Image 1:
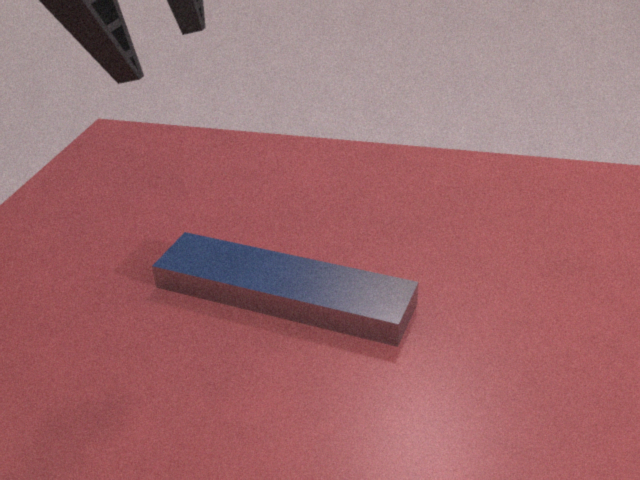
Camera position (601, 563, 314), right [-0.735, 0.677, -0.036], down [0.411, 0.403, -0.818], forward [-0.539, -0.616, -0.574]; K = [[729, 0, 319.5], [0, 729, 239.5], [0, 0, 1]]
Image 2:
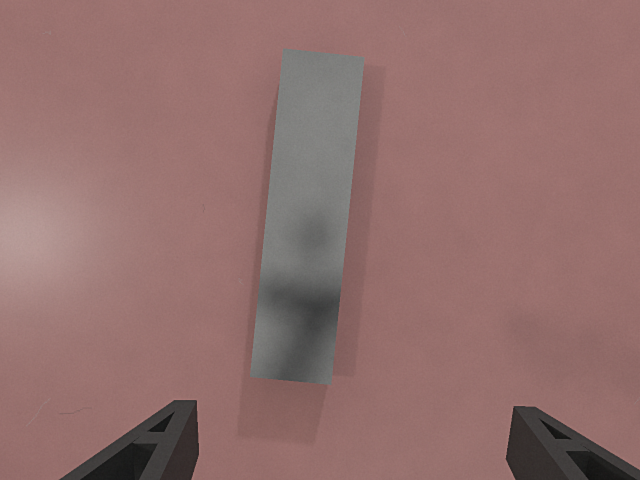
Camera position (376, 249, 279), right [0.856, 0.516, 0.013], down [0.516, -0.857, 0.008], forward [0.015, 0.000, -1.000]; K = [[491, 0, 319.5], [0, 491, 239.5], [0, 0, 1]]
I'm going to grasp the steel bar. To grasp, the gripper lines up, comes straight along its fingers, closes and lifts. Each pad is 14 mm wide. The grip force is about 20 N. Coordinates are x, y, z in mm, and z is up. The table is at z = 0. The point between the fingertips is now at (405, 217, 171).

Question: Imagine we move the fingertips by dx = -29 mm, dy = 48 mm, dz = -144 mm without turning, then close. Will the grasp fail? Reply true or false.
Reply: true
